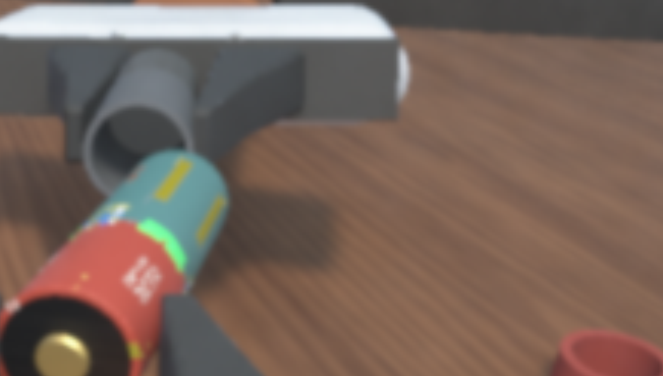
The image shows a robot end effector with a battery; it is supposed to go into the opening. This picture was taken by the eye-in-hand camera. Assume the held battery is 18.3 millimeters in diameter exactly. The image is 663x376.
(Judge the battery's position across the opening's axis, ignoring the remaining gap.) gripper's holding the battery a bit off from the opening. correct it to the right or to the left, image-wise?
to the left
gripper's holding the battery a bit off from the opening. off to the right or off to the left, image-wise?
to the right
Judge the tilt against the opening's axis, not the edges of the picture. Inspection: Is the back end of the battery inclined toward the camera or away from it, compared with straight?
The back end is inclined 2° away from the camera.
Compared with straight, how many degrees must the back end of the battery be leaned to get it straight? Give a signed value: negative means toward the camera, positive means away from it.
-2°
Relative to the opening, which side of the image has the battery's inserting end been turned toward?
Right
